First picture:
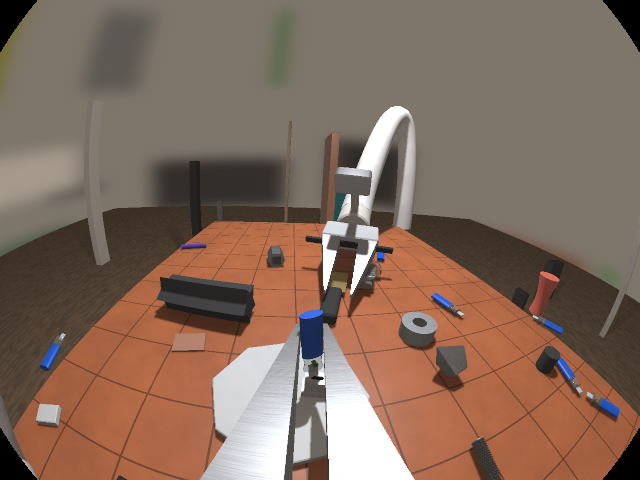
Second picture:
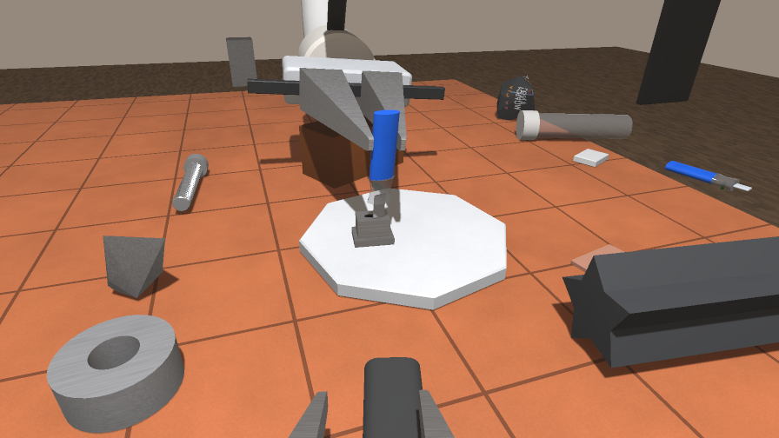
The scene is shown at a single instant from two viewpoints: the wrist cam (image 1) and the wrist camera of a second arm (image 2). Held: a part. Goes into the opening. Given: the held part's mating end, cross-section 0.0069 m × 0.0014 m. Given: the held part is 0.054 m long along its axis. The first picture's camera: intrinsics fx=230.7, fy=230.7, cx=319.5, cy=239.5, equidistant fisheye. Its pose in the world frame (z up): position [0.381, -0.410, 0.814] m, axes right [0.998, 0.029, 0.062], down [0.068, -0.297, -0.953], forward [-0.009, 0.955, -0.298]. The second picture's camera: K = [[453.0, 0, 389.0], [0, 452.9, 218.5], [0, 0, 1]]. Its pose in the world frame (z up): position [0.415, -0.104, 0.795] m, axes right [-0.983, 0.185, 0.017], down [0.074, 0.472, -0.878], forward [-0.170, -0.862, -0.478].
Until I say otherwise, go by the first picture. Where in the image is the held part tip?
[313, 375]
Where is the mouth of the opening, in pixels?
[317, 378]
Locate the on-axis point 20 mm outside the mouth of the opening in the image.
[319, 358]
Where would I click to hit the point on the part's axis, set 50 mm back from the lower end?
[311, 319]
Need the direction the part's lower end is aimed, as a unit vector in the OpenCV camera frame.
[0.01, 0.95, 0.30]
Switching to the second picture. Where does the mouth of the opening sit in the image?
[372, 215]
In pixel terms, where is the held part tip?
[378, 216]
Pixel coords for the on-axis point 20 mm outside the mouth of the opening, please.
[372, 179]
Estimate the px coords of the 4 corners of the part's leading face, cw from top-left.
[372, 217], [382, 214], [384, 215], [373, 218]
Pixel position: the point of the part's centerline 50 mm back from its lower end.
[386, 120]
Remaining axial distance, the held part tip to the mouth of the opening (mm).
0.4 mm
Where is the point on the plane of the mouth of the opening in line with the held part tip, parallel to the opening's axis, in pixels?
[378, 216]
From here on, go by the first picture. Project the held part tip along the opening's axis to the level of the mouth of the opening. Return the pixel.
[313, 375]
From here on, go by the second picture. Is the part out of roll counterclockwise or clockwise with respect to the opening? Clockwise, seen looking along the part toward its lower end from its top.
counterclockwise
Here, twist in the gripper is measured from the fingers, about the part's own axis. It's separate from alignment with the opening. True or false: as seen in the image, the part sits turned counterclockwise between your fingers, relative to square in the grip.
True
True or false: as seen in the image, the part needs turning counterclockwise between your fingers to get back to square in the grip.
False
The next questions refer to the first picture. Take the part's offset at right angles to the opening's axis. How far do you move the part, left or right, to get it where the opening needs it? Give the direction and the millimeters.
2.8 mm right
